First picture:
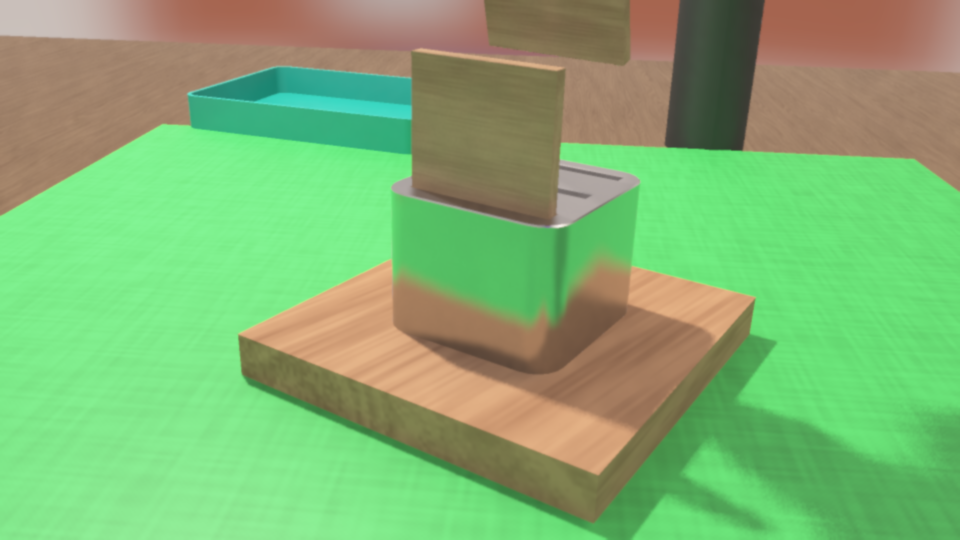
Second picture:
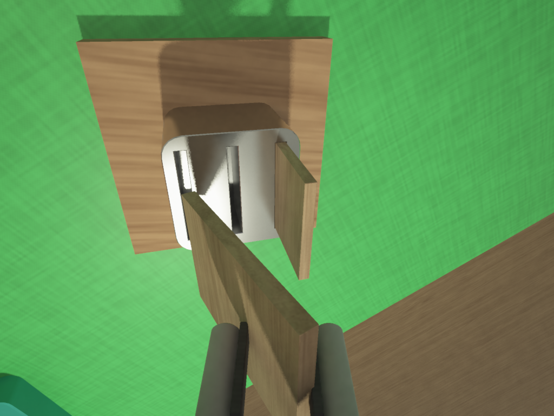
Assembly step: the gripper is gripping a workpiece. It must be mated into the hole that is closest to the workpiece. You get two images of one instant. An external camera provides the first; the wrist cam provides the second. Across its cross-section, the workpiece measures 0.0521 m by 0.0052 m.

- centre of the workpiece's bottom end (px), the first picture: (557, 52)
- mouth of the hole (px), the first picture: (555, 165)
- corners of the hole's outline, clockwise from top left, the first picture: (490, 155), (498, 151), (623, 176), (617, 180)
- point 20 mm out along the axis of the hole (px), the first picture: (558, 111)
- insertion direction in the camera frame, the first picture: [-0.02, 0.92, 0.40]
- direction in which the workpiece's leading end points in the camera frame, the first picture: [0.12, 0.77, 0.63]
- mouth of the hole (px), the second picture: (187, 199)
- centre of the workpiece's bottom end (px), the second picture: (197, 247)
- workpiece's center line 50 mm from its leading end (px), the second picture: (257, 331)
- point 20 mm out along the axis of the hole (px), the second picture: (188, 220)
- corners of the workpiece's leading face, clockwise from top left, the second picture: (181, 194), (194, 190), (210, 291), (199, 295)
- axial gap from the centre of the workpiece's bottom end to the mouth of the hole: 41 mm
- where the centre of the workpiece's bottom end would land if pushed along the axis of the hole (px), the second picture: (192, 199)
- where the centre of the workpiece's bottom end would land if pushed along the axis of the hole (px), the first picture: (550, 166)
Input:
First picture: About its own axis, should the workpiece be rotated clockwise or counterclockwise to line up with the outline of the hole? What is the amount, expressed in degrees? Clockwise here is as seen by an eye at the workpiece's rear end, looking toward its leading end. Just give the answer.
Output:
clockwise, 0.9°
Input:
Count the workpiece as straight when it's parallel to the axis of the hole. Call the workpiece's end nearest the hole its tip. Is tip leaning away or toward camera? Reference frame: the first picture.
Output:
away
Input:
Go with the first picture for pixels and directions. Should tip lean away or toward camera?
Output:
toward
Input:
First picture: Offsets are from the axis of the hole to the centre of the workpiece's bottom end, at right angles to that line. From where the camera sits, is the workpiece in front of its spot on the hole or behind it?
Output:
in front
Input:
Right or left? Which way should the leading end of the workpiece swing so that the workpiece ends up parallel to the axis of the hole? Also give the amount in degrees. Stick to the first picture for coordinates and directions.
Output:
left, 6.6°
